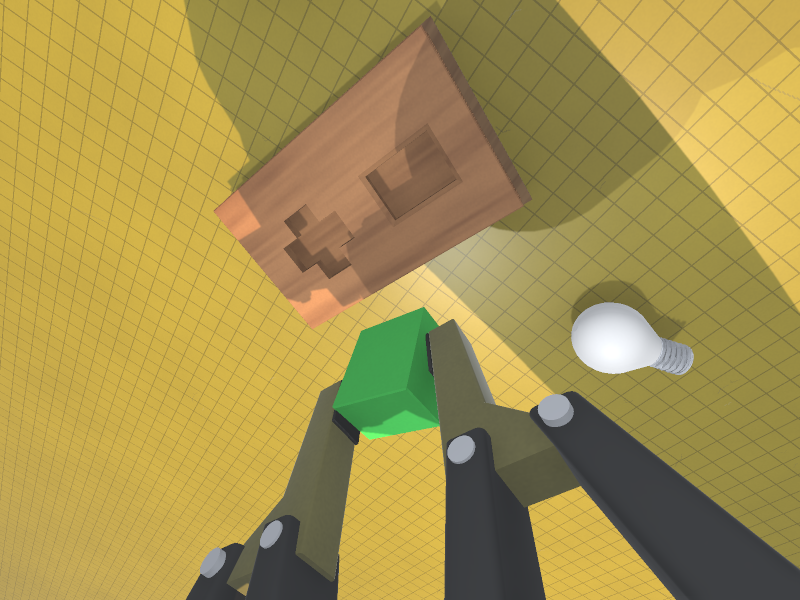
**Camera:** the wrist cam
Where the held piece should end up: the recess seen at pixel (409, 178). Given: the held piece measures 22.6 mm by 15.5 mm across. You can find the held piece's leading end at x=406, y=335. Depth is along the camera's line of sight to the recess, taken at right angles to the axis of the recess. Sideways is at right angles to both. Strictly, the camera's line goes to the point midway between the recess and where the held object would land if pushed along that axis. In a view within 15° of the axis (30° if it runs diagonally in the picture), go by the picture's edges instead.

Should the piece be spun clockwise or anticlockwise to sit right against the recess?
anticlockwise

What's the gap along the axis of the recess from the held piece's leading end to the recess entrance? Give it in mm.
Hard to tell when looking along the axis: probably 25 to 39 mm. A look from the side would help.

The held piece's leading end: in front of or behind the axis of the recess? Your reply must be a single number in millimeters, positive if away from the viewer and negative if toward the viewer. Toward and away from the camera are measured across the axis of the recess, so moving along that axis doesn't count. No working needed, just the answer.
34.2

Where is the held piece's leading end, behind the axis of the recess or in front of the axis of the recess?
behind

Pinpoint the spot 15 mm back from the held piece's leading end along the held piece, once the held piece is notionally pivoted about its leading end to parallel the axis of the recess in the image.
x=395, y=366

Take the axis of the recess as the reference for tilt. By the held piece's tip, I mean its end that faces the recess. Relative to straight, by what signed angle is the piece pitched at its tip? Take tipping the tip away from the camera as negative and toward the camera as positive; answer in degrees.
+12°

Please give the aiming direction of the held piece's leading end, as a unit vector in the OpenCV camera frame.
[0.19, -0.64, 0.74]

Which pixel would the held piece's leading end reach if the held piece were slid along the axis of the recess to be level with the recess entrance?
x=420, y=292

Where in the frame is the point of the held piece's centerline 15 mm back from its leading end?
x=396, y=376

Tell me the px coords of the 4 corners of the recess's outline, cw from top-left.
x=363, y=177, x=426, y=130, x=456, y=180, x=394, y=221

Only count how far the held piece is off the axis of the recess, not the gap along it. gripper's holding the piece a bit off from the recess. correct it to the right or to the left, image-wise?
to the left

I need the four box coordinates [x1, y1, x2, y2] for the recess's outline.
[363, 130, 456, 221]

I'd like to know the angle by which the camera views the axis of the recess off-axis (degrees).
14°
